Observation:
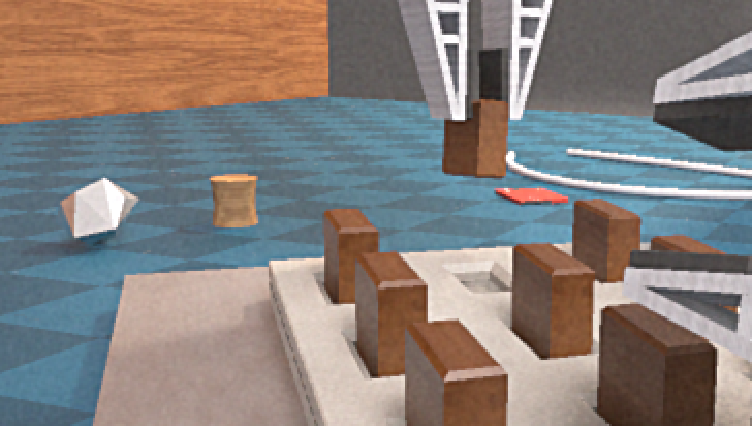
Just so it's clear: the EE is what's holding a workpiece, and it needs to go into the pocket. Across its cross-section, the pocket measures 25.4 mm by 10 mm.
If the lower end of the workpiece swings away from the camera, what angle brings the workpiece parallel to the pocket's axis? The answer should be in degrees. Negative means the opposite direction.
8
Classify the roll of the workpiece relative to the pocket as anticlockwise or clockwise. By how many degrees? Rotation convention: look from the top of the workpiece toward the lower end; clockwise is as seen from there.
9° anticlockwise
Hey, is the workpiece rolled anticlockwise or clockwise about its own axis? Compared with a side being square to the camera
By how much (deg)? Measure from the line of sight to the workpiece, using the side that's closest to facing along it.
25° anticlockwise
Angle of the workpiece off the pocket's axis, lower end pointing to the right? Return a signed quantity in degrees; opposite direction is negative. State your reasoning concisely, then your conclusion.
Lower end at x=472, y=176
20 mm back along its center line: x=476, y=106
If it were straight, that would be at x=473, y=106
The difference has a component of 2.9 px to the right
At about 3.58 px/mm, that's 2.9 / 3.58 = 0.8 mm
Its top leans asin(0.8 / 20) = 2° that way, so its lower end points to the left
Final answer: -2
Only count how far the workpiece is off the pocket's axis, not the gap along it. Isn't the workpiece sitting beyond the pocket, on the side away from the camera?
Yes
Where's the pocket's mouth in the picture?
x=484, y=276
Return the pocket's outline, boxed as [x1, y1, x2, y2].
[451, 263, 520, 291]
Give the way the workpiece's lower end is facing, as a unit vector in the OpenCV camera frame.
[-0.06, 1.00, 0.03]
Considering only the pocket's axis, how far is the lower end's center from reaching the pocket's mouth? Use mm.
17.7 mm
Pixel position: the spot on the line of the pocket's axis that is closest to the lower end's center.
x=485, y=204
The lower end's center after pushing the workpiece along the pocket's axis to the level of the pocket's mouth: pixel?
x=472, y=237
